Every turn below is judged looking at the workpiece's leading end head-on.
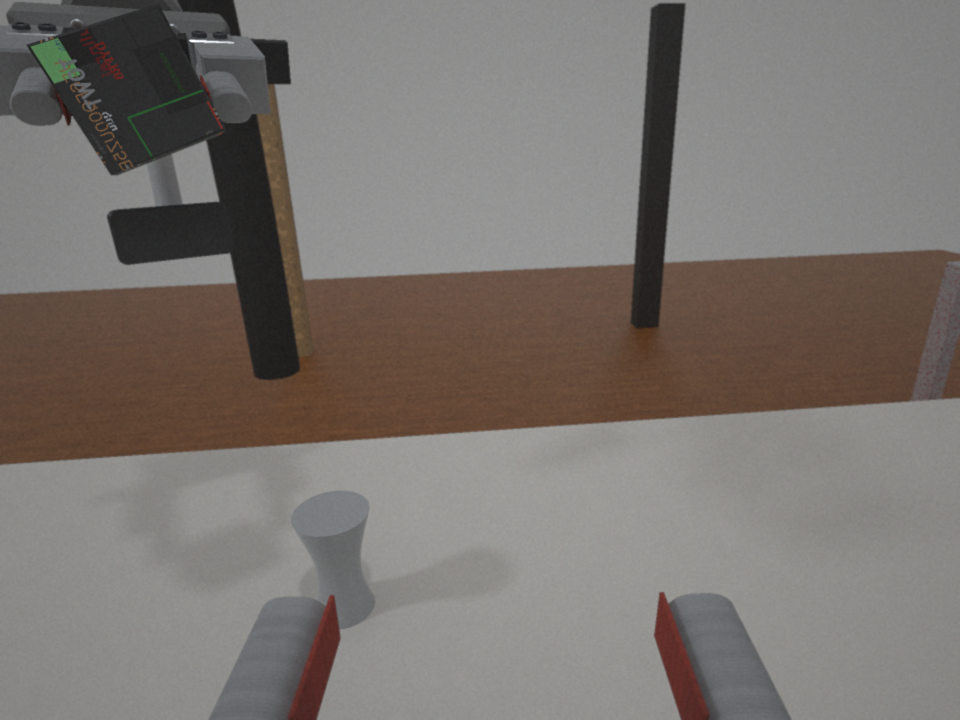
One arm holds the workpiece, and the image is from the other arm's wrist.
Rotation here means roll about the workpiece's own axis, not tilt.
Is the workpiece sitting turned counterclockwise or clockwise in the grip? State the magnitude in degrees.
19 deg counterclockwise
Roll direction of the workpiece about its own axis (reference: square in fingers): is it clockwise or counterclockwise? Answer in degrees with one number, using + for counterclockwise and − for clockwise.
19
